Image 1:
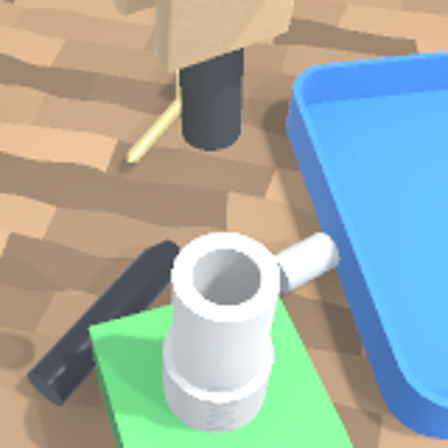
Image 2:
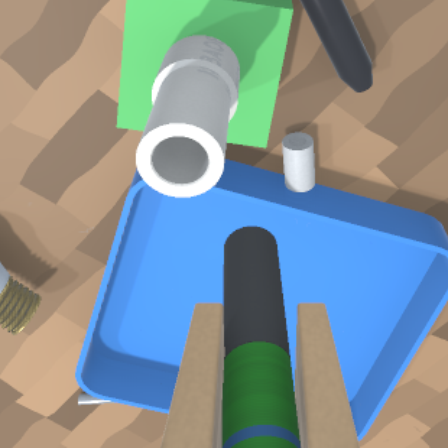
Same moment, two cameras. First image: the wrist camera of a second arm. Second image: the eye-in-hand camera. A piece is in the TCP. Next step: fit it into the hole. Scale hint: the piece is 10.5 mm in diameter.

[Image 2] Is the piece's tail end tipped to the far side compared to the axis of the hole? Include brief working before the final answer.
If it were straight, the piece would be seen about 44° from end-on
It's seen about 43° from end-on
Its tail end leans 44 - 43 = 1° to the near side, so its tip points to the far side
=> No
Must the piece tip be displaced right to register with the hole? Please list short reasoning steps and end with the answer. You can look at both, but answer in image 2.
Tip at (250, 246), hole at (180, 161)
Gap along the axis ≈ 20.6 mm
Pushed straight in, it lands at (252, 178)
Its miss has a component of 73.6 px right
Scale that way ≈ 4.32 px/mm
Offset = 73.6 / 4.32 = 17.0 mm
=> No
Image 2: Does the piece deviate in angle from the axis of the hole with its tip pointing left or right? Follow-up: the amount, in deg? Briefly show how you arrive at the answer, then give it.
Tip at (250, 246)
30 mm back along its center line: (258, 402)
If it were straight, that would be at (247, 406)
The difference has a component of 11.1 px right
At about 6.97 px/mm, that's 11.1 / 6.97 = 1.6 mm
Its tail end leans asin(1.6 / 30) = 3° that way, so its tip points left
=> Left, 3°
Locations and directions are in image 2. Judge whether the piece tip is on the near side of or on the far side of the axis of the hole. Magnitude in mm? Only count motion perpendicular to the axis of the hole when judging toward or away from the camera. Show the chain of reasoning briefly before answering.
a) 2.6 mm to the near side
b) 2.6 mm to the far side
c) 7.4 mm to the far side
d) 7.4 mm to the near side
Image 2: tip at (250, 246), hole at (180, 161)
Image 1: tip at (211, 132), hole at (226, 275)
Let g be the gap along the axis, d the offset away from image 2's camera, and s the offset to the right in image 2
s ≈ 17.0 mm
In image 2 it looks 12.9 mm out along the axis: 0.6 g + 0.79 d - 0.09 s = 12.9
In image 1 it looks -5.5 mm across the axis (right is positive): 0.89 d - 0.46 s = -5.5
Solving: g = 20.6 mm, d = 2.6 mm
=> b
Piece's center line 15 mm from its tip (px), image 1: (211, 62)
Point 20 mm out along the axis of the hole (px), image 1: (234, 206)
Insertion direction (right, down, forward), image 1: [0.00, 0.60, 0.80]
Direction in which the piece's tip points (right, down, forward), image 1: [0.05, 0.63, 0.78]
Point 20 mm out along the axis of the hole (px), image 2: (165, 224)
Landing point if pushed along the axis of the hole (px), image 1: (206, 206)
